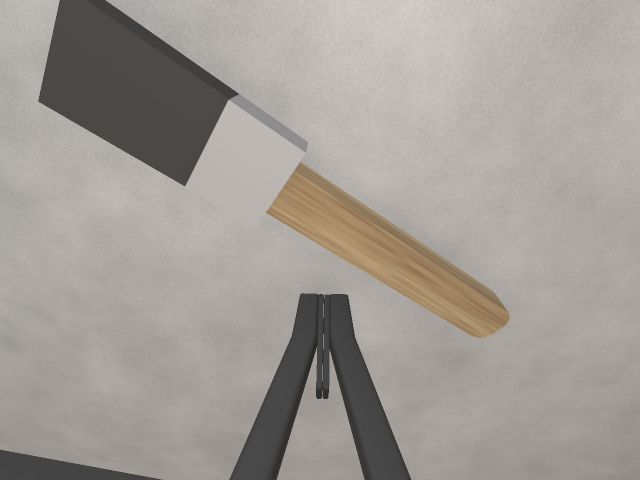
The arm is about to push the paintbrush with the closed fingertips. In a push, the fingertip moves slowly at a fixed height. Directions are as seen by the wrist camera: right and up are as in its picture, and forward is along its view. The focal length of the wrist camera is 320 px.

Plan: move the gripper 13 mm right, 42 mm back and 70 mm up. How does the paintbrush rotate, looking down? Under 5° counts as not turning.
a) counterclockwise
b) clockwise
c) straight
a
